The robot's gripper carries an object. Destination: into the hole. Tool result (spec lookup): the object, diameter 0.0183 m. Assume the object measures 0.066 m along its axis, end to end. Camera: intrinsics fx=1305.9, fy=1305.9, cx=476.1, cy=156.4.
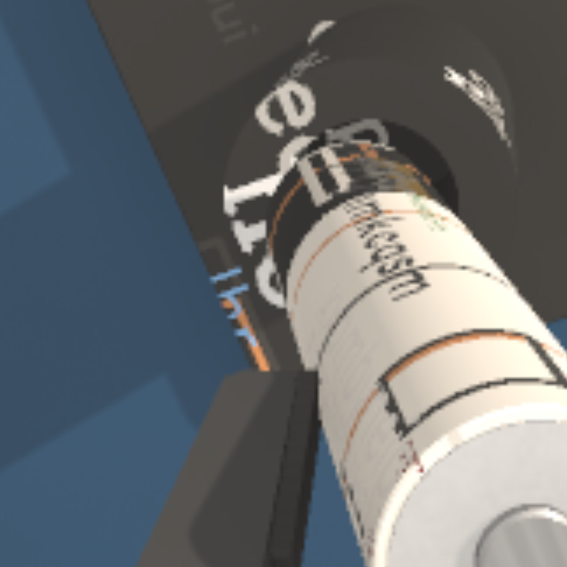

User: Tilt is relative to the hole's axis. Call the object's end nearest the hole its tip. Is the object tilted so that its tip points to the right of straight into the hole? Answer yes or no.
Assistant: no

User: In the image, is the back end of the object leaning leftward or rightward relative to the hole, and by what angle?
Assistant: Rightward, 14.2°

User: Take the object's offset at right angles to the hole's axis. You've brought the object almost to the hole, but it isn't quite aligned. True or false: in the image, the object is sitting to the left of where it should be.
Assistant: True

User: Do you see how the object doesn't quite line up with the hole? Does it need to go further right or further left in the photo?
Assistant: It needs to go further right.

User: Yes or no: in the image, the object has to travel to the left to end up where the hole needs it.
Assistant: No
